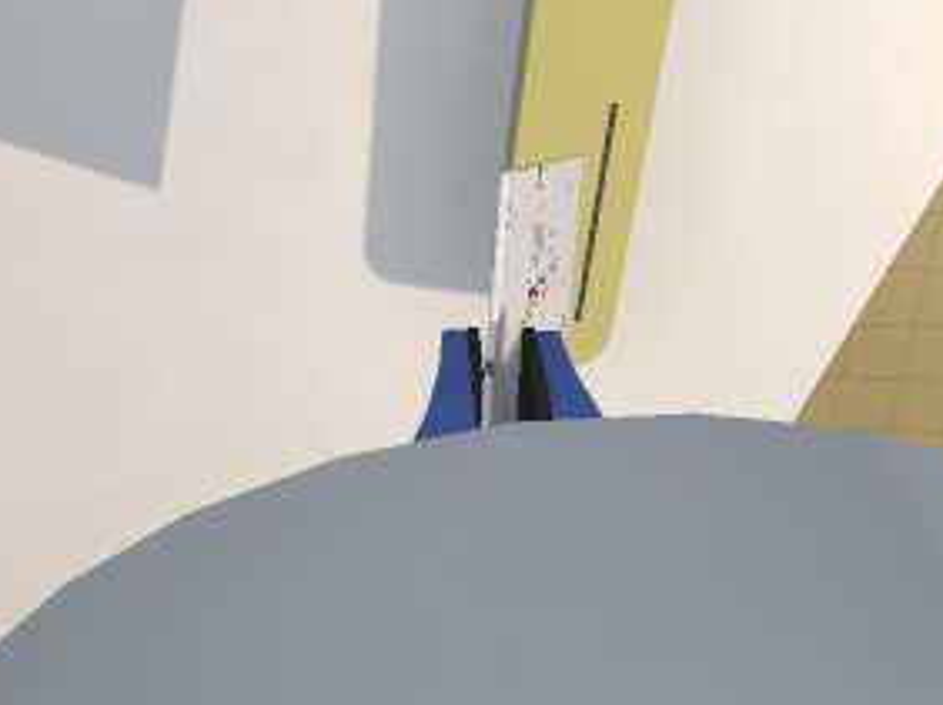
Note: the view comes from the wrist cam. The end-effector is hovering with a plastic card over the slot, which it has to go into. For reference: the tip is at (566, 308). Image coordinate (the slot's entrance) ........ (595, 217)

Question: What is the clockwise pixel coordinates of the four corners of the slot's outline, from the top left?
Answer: (610, 105), (617, 106), (581, 319), (574, 318)
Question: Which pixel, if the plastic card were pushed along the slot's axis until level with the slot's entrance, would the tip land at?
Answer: (546, 199)
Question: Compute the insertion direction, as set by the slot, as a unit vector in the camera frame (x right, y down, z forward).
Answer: [0.09, -0.44, 0.89]
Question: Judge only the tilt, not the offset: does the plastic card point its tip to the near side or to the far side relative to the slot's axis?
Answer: far side
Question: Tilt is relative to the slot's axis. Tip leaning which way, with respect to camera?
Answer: Away from the camera.
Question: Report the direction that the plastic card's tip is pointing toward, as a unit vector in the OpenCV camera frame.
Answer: [0.26, -0.23, 0.94]
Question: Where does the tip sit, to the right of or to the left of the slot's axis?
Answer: left
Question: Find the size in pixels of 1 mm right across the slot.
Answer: 4.2
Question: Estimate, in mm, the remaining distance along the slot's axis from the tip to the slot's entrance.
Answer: Unclear from this far: roughly 65 to 92 mm. A closer look would settle it.
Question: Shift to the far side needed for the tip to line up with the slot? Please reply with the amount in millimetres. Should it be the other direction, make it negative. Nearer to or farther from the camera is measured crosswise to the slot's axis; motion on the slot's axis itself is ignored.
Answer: +8
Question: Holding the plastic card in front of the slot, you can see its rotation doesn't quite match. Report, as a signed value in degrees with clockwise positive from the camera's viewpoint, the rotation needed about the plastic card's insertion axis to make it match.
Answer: +3 degrees
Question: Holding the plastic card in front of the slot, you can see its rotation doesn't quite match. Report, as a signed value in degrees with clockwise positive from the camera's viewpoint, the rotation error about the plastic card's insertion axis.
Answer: -3 degrees
